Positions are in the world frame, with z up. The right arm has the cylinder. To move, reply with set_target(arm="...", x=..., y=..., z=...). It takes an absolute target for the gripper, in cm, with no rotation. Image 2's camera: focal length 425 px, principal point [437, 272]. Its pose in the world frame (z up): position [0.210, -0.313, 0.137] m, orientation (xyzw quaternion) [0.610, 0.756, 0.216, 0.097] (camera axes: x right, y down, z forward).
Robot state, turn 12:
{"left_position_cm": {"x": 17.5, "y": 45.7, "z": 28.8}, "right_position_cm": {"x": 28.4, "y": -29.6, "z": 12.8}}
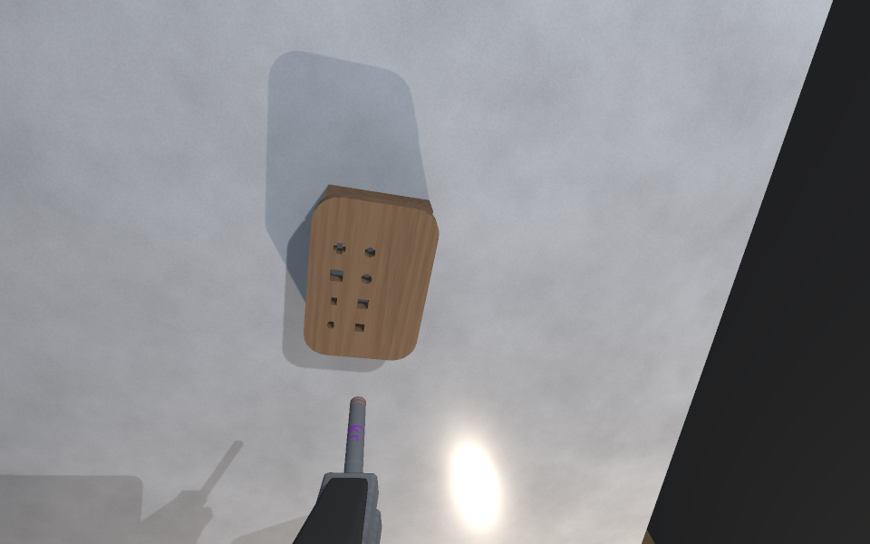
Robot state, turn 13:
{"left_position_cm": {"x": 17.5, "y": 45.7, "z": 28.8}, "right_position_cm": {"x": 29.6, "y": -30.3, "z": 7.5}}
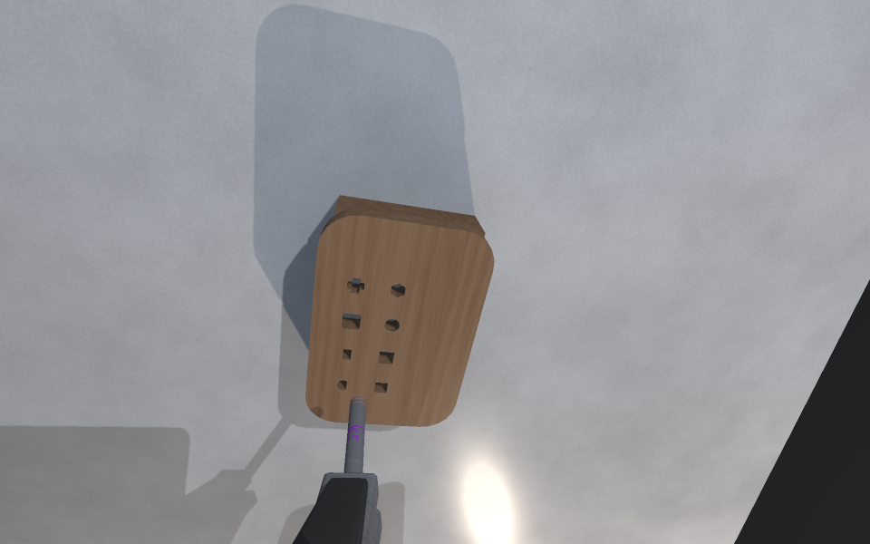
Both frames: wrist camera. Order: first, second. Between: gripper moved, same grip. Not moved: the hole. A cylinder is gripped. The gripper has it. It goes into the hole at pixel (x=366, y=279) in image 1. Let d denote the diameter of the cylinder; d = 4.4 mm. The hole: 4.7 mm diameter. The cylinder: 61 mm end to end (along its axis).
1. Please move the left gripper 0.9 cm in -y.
set_target(arm="left", x=17.5, y=44.8, z=28.8)
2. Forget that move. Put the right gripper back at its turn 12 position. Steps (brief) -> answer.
Now at {"x": 29.6, "y": -30.3, "z": 7.5}
Move by {"x": -1.2, "y": 0.7, "z": 5.3}
x: 29.6 - 1.2 = 28.4
y: -30.3 + 0.7 = -29.6
z: 7.5 + 5.3 = 12.8
Final answer: set_target(arm="right", x=28.4, y=-29.6, z=12.8)
